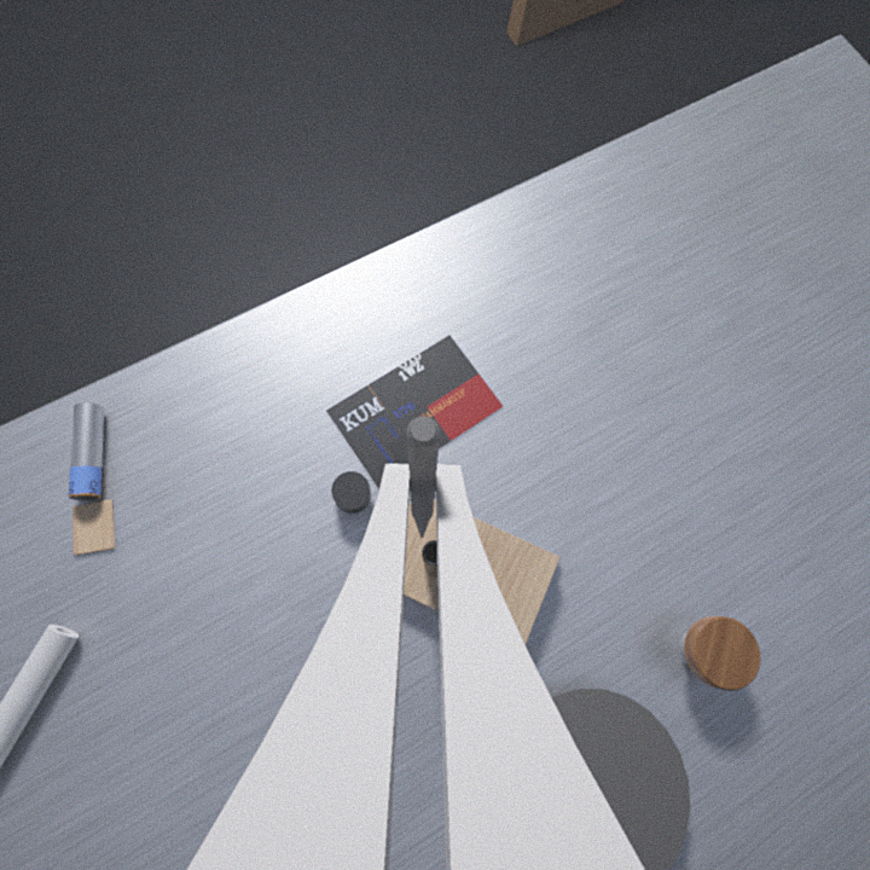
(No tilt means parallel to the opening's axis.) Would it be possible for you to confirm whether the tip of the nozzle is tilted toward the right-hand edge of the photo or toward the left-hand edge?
It is tilted toward the left-hand edge.
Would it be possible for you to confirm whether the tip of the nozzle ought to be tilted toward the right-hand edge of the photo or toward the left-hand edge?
It ought to be tilted toward the right-hand edge.
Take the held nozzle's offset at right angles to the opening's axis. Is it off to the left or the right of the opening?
left
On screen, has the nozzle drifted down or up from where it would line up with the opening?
Up
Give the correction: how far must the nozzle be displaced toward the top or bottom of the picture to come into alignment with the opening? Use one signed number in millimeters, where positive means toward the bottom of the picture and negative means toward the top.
+1 mm
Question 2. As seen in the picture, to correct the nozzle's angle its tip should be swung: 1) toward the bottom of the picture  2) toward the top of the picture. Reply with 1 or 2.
2
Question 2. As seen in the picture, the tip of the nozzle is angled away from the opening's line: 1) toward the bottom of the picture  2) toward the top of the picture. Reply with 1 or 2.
1
